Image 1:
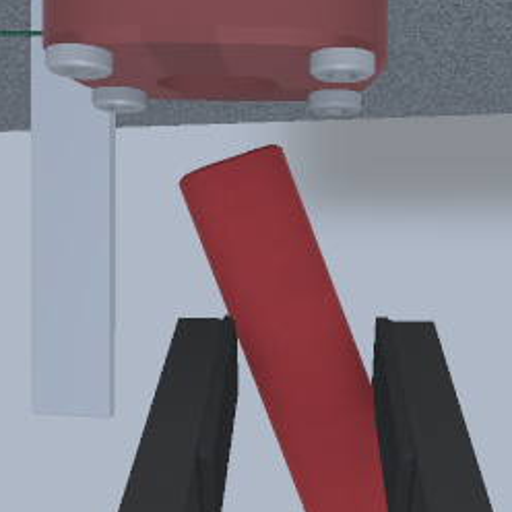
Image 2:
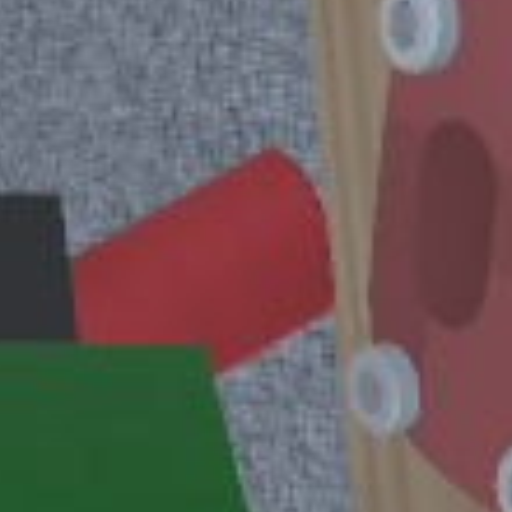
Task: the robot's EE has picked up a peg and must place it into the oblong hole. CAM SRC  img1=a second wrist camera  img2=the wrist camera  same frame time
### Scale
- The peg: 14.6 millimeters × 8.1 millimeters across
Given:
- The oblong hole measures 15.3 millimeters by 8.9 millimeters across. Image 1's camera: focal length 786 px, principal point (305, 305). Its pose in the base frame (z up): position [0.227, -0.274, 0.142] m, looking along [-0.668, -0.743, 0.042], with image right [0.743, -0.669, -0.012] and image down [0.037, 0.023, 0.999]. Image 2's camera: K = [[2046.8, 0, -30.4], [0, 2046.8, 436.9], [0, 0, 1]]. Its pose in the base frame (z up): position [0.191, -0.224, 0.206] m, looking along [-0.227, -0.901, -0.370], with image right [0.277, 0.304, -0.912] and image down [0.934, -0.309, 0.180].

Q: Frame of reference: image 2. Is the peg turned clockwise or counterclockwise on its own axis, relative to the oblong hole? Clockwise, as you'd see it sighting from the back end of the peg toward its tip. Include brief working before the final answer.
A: Across its tip, its midline runs from (274, 203) to (330, 253)
Matched to the oblong hole, that would run from (276, 212) to (328, 244)
So it's rolled about 14° clockwise
Answer: clockwise

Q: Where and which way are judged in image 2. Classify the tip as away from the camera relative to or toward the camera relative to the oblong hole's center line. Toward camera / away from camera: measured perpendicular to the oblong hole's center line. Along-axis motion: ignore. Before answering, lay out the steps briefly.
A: Image 2: tip at (302, 228), oblong hole at (452, 225)
Image 1: tip at (229, 162), oblong hole at (218, 84)
Let g be the gap along the axis, d the offset away from image 2's camera, and s the offset downward in image 2
s ≈ -1.6 mm
In image 2 it looks 10.3 mm out along the axis: 0.81 g + 0.58 d = 10.3
In image 1 it looks 9.8 mm out along the axis: 0.97 g + 0.2 d - 0.11 s = 9.8
Solving: g = 8.8 mm, d = 5.5 mm
Answer: away

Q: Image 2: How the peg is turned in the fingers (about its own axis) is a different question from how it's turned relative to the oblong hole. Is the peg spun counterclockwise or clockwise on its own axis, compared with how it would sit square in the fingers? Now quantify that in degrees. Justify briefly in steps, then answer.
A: Across its tip, its midline runs from (274, 203) to (330, 253)
Square in the fingers, that would run from (276, 213) to (328, 244)
So it's rolled about 14° clockwise
Answer: 14 deg clockwise

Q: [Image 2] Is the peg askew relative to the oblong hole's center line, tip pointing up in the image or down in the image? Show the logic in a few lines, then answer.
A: Tip at (302, 228)
10 mm back along its center line: (185, 295)
If it were straight, that would be at (179, 248)
The difference has a component of 46.9 px down in the image
At about 14.27 px/mm, that's 46.9 / 14.27 = 3.3 mm
Its back end leans asin(3.3 / 10) = 19° that way, so its tip points up in the image
Answer: up

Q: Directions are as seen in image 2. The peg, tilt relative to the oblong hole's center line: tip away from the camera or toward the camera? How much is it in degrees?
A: 10 deg toward
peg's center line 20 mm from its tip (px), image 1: (283, 304)
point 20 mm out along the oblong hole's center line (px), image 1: (217, 246)
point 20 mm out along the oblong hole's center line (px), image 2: (206, 268)
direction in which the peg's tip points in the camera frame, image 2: [0.85, -0.49, 0.17]
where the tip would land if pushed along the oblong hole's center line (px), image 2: (403, 211)
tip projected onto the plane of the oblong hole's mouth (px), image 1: (229, 95)

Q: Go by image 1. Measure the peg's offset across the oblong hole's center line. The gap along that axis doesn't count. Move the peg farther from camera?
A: No

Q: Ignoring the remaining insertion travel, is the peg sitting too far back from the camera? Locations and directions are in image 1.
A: Yes.
